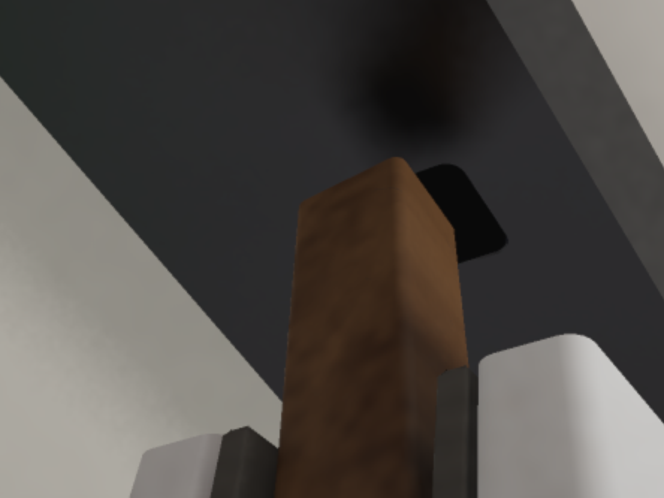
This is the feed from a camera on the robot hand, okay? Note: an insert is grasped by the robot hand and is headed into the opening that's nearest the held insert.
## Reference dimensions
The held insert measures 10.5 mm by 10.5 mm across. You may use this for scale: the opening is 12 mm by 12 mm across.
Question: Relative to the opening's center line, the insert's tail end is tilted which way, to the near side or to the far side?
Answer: Near side
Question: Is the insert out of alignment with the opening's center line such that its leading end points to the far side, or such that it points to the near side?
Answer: Far side
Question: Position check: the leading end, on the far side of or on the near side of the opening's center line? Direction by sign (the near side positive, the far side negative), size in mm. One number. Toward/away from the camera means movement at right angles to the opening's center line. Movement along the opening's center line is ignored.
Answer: 6.5
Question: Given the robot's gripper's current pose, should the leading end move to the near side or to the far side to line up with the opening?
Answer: Far side
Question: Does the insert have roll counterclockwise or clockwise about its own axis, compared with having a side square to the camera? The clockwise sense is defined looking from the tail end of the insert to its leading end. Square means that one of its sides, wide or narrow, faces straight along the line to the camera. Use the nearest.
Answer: Counterclockwise
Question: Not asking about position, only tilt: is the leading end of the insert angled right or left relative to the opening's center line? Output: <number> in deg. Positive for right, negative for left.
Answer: -9
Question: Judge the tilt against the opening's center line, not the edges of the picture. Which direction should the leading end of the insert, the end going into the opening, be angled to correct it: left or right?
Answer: right
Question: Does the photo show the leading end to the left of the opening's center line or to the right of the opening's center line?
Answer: Left
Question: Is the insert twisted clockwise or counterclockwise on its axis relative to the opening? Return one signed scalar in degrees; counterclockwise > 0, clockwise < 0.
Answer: 0
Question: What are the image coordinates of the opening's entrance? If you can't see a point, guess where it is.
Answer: (430, 223)
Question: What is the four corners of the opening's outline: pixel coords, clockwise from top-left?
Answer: (346, 198), (455, 160), (512, 247), (407, 281)
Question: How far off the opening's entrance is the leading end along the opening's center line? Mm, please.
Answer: 7.3 mm
